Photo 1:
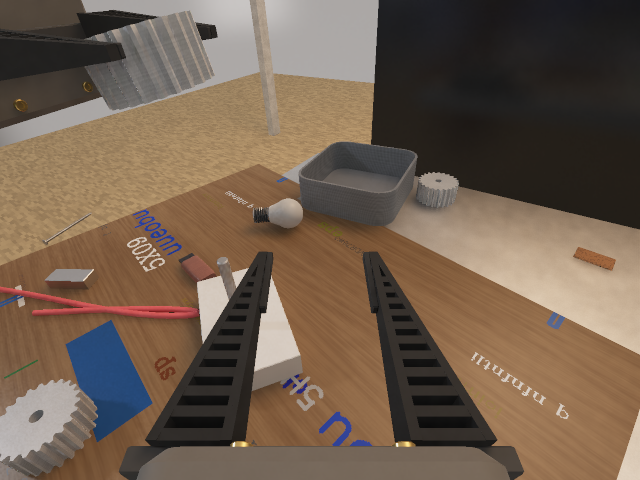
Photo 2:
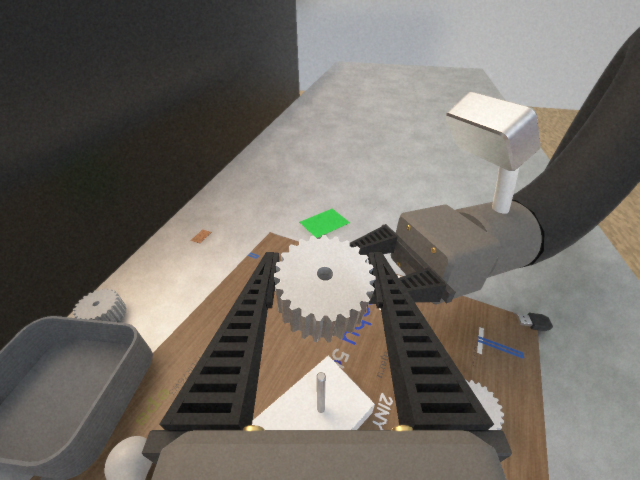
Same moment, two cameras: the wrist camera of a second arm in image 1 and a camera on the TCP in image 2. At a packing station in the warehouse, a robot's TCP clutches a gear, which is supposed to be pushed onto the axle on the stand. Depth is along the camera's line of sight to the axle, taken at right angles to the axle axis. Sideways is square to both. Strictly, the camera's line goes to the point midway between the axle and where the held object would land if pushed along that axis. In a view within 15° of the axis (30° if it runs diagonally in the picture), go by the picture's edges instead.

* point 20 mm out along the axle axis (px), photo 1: (213, 232)
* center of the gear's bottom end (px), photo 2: (321, 298)
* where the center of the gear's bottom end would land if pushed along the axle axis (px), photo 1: (217, 258)
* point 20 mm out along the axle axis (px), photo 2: (321, 362)
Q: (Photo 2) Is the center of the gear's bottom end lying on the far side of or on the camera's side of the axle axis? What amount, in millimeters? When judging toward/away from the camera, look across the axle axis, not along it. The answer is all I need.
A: camera's side, 3 mm
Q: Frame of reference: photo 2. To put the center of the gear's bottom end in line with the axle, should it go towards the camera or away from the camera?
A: away
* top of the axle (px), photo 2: (321, 376)
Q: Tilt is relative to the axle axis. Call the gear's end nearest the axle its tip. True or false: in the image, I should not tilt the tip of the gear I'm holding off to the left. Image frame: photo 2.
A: True
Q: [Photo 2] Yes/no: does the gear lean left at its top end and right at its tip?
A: no
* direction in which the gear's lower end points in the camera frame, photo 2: [-0.06, 0.63, 0.77]
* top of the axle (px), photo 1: (222, 259)
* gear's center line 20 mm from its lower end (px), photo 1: (137, 34)
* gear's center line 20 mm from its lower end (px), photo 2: (324, 276)
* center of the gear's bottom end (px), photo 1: (163, 90)
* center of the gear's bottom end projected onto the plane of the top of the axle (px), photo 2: (321, 381)
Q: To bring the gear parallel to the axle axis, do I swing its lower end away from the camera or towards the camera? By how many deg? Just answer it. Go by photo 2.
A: towards, 9.6°
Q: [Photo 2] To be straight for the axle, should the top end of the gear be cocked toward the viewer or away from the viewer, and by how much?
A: Away from the viewer, 9.6°
